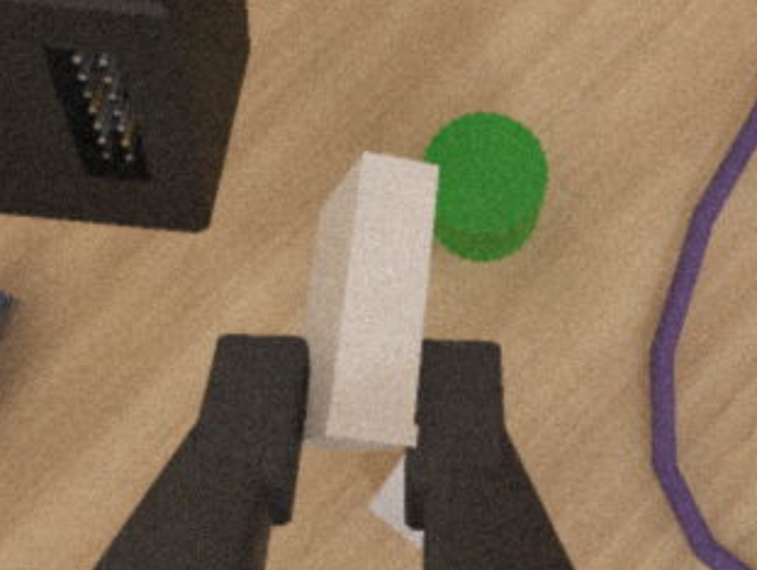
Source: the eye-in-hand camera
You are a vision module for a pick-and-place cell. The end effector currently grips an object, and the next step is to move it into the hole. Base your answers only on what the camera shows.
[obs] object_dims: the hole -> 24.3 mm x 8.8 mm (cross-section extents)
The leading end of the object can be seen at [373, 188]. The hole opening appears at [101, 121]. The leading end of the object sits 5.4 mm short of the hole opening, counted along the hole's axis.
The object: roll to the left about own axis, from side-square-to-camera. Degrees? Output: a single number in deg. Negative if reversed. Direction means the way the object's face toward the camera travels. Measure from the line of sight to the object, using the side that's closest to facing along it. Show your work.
Across its leading end, its midline runs from [339, 181] to [407, 195]
Square to the camera, that would run from [338, 184] to [409, 193]
So it's rolled about 12° to the right
So: -12
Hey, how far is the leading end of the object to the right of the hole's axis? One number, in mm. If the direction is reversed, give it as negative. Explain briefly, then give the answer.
Leading end at [373, 188], hole at [101, 121]
Gap along the axis ≈ 5.4 mm
Pushed straight in, it lands at [377, 153]
Its miss has a component of 276.4 px to the right
Scale that way ≈ 8.29 px/mm
Offset = 276.4 / 8.29 = 33.3 mm
So: 33.3
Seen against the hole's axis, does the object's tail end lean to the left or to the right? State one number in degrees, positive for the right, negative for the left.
2
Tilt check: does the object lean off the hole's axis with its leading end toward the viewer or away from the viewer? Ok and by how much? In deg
toward, 17°
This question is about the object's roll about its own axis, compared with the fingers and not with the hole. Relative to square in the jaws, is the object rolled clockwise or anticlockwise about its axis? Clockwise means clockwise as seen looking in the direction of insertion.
clockwise
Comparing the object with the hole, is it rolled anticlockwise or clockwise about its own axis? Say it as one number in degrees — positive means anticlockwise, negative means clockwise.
-14
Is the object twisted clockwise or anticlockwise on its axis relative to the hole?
clockwise
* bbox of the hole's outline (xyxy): [40, 47, 152, 183]
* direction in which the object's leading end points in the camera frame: [0.10, -0.94, 0.33]
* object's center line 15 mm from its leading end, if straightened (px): [362, 298]
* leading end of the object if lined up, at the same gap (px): [89, 155]
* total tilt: 17°
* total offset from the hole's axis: 33.8 mm
